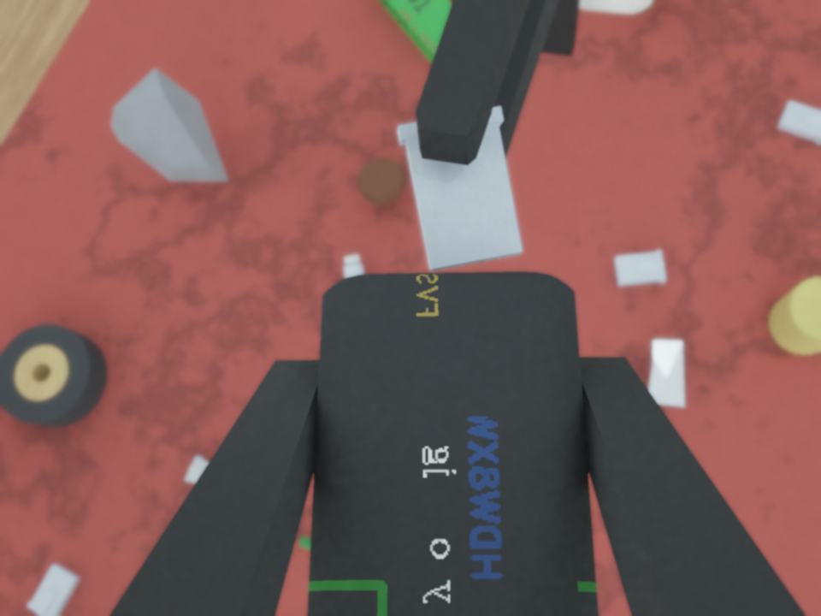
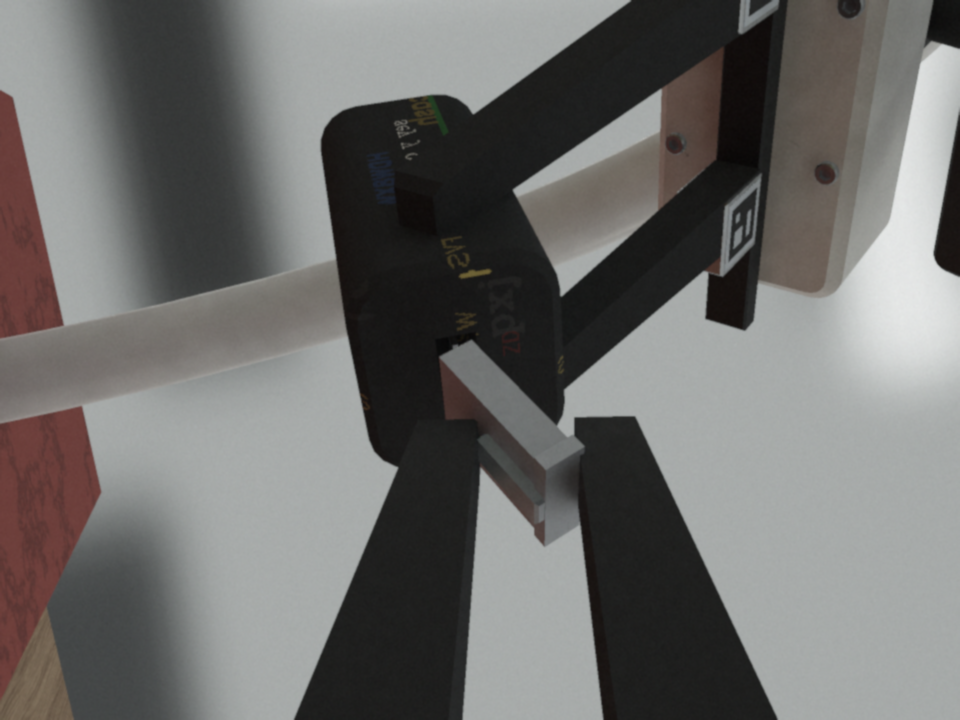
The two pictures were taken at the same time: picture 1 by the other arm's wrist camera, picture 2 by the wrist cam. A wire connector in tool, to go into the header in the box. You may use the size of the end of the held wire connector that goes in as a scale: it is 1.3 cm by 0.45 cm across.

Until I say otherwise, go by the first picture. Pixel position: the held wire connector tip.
[475, 262]

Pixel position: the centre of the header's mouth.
[441, 308]

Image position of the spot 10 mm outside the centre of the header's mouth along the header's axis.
[440, 243]

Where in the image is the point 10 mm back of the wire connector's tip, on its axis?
[462, 193]

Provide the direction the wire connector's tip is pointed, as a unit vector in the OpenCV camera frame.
[0.19, 0.98, 0.03]

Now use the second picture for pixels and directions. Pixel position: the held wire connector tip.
[457, 384]

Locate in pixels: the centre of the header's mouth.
[460, 378]

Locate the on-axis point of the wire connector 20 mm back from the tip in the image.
[560, 495]

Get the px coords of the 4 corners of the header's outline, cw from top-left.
[434, 339], [475, 331], [484, 415], [446, 423]

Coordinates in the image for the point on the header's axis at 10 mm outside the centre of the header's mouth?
[475, 426]

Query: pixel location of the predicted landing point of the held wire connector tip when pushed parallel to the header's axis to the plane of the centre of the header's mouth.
[447, 350]

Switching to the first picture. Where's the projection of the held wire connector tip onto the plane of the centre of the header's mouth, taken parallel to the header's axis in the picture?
[476, 311]

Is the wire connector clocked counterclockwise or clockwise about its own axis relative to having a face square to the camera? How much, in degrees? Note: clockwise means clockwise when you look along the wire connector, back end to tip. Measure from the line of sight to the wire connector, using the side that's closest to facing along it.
Counterclockwise, 6°

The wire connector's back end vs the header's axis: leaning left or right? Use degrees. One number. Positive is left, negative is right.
10

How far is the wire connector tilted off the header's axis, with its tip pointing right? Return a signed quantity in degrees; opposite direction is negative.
10

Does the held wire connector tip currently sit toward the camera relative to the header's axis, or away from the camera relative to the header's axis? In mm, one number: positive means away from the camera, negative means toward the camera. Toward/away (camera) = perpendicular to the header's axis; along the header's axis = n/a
1.3

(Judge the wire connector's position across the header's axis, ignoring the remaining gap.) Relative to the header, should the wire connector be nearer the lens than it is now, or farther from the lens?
Nearer

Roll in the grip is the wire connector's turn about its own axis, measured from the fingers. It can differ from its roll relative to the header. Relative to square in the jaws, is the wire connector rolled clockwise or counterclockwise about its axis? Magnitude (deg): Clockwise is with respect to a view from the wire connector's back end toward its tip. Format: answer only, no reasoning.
Clockwise, 1°

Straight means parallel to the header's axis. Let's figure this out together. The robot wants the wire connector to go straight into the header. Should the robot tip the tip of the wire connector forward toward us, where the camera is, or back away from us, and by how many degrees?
Forward toward us, 23 degrees.

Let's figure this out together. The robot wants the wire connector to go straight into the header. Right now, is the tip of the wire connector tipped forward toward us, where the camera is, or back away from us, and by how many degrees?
Back away from us, 23 degrees.

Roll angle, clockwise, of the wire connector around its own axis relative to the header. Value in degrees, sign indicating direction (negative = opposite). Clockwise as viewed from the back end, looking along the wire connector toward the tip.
-2

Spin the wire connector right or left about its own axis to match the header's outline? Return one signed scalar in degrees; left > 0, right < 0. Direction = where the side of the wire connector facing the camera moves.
2
